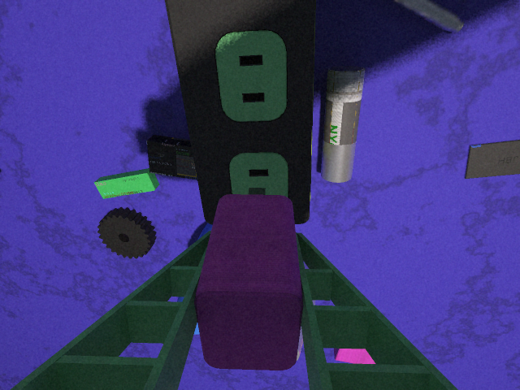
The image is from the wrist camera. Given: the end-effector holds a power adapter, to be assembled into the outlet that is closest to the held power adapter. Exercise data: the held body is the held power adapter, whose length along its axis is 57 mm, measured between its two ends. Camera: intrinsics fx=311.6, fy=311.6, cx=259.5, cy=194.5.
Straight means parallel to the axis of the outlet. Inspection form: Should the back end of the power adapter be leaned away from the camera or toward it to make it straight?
The back end should be leaned 2° toward the camera.
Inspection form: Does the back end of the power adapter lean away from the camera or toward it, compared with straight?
The back end leans 2° away from the camera.
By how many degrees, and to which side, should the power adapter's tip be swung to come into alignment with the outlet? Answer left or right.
2 degrees, right
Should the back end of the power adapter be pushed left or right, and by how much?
Left, 2°
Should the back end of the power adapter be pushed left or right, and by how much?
Left, 2°
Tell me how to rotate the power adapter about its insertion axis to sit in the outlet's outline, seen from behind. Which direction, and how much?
Counterclockwise, 4 degrees
